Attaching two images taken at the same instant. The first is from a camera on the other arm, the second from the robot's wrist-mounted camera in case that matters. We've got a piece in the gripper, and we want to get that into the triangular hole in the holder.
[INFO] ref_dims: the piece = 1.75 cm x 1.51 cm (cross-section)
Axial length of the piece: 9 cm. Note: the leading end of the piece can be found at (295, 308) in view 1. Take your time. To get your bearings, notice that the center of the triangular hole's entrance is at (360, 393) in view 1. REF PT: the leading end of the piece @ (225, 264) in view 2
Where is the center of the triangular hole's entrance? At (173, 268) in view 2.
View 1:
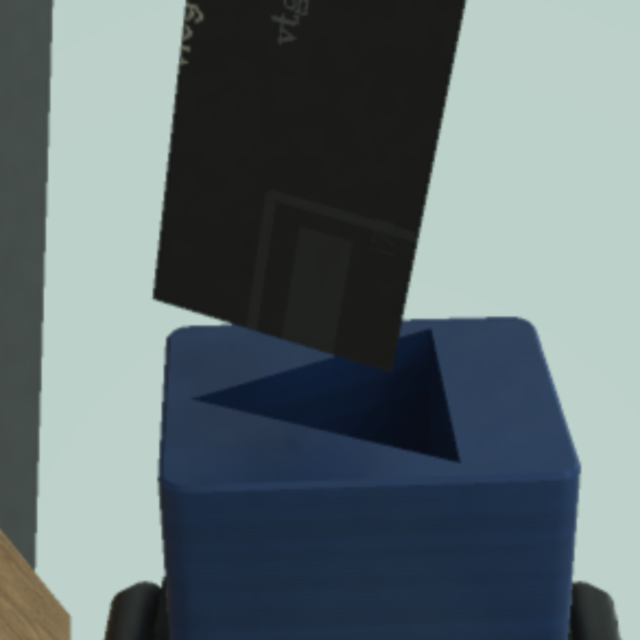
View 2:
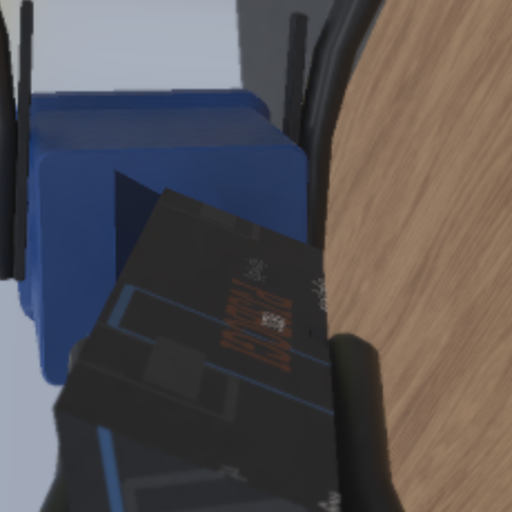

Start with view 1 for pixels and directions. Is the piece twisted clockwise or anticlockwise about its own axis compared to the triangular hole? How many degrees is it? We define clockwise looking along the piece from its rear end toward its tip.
anticlockwise, 8°
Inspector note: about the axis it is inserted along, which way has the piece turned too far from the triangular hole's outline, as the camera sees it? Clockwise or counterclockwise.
counterclockwise
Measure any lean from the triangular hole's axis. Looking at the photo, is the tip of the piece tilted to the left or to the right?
To the left.
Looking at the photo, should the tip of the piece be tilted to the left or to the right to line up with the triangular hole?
To the right.
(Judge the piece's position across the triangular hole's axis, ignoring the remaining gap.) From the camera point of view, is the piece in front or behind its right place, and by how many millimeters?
In front, 2.1 mm
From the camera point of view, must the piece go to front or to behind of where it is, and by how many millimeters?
To behind, 2.1 mm
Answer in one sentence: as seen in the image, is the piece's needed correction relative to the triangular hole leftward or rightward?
Its needed correction is rightward.
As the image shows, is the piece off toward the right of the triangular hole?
No
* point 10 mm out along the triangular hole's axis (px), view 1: (360, 266)
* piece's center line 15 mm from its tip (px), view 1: (329, 100)
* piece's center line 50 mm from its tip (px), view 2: (200, 378)
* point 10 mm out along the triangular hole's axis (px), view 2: (183, 287)
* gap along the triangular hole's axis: 7.8 mm
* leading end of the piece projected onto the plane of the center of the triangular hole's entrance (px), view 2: (216, 249)
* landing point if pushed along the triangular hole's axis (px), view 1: (298, 407)
